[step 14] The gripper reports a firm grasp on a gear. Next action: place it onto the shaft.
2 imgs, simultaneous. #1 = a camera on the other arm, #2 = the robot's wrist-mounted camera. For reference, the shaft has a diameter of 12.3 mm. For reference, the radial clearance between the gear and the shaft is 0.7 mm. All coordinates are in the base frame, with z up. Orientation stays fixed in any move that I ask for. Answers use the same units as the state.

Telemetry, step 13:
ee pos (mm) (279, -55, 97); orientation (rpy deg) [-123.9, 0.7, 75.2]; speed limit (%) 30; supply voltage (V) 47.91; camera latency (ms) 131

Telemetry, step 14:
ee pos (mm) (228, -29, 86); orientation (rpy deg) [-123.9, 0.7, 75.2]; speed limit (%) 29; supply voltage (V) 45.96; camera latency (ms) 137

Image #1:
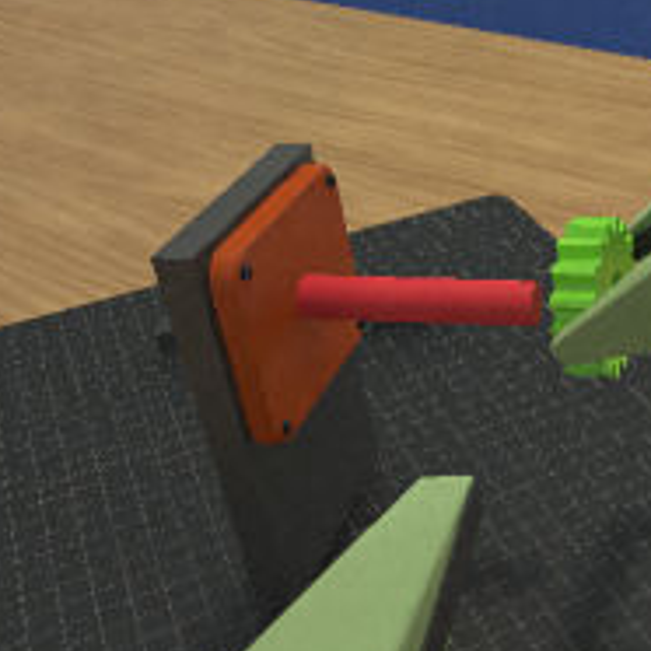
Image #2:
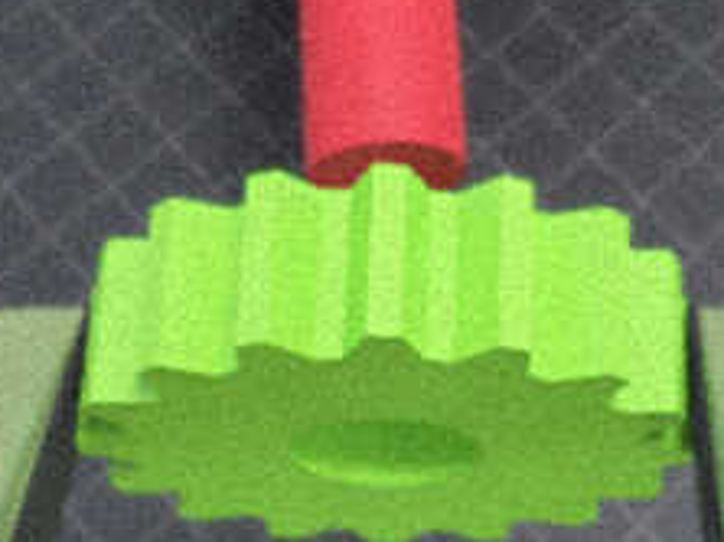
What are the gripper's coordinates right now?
(228, -29, 86)
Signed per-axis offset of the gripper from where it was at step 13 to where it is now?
(-51, 26, -11)
